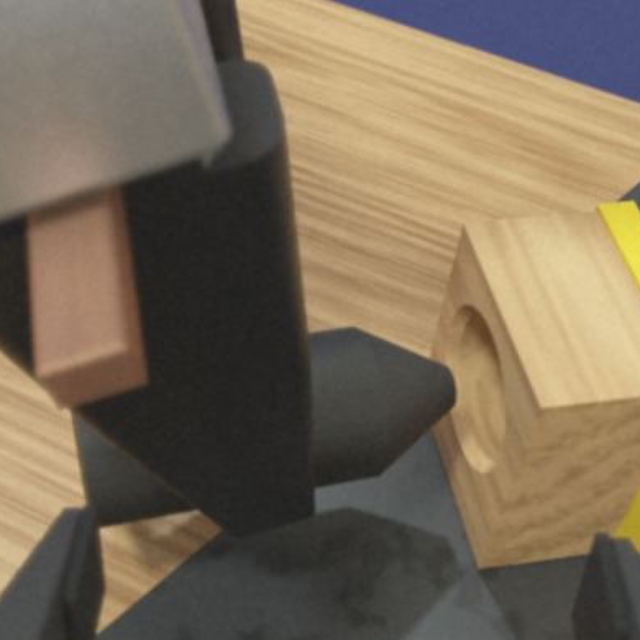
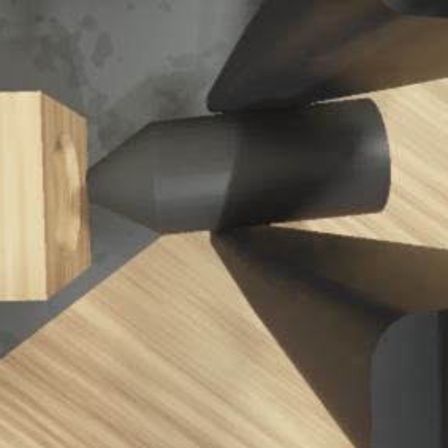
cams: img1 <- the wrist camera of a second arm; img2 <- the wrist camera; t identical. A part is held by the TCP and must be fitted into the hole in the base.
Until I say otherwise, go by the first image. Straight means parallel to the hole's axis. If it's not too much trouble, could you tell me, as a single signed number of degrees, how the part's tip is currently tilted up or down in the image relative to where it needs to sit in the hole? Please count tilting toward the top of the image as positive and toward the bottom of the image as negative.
+3.3°
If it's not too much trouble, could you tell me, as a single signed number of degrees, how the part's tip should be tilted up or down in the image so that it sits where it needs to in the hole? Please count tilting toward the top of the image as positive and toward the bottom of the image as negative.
-3.3°
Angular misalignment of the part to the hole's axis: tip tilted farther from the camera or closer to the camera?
farther
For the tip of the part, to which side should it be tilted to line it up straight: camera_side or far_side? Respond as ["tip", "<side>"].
["tip", "camera_side"]
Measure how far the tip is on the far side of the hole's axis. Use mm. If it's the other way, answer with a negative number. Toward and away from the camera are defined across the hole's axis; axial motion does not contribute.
-4.6
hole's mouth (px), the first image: (473, 388)
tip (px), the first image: (448, 386)
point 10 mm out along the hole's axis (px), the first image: (422, 394)
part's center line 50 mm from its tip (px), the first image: (178, 433)
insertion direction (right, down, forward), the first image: [0.98, -0.10, 0.17]
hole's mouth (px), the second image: (67, 195)
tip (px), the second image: (89, 185)
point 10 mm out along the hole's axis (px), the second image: (107, 194)
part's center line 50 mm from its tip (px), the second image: (297, 163)
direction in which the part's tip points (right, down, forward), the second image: [-0.99, 0.11, 0.04]
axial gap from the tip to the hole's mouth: 6.4 mm
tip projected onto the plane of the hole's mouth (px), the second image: (63, 186)
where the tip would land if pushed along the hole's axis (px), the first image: (481, 383)
